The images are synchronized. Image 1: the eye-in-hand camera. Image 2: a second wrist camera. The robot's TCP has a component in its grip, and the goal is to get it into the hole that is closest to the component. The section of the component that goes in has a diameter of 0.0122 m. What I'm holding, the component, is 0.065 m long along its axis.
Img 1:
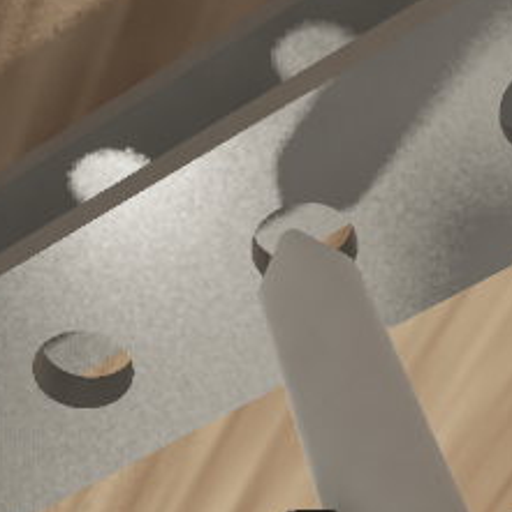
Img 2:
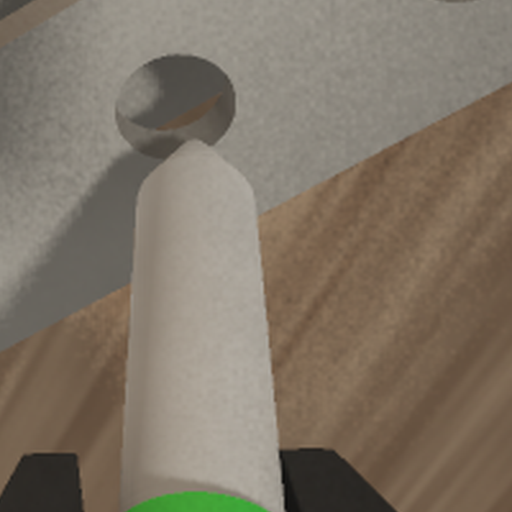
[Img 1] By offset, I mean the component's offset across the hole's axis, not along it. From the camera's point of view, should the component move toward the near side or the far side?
Toward the far side.
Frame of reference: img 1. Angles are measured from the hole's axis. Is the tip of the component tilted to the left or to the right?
The tip is tilted to the left.
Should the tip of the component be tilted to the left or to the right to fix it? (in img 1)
The tip should be tilted to the right.
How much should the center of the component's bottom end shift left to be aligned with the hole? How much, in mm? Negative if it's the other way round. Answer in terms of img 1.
-1.5
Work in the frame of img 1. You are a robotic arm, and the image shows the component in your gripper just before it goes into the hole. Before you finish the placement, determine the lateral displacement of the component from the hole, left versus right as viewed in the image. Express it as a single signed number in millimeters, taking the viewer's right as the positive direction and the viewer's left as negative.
-1.5 mm
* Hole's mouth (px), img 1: (304, 248)
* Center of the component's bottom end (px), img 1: (291, 239)
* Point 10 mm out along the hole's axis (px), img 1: (309, 294)
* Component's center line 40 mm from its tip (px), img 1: (379, 474)
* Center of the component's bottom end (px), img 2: (194, 151)
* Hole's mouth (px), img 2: (175, 108)
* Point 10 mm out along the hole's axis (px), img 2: (189, 155)
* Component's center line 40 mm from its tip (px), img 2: (199, 402)
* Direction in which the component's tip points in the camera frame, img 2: [0.13, -0.47, 0.87]
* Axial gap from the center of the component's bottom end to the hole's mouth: 3.4 mm
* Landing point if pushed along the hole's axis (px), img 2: (189, 135)
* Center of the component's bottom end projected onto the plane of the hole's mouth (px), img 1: (290, 224)
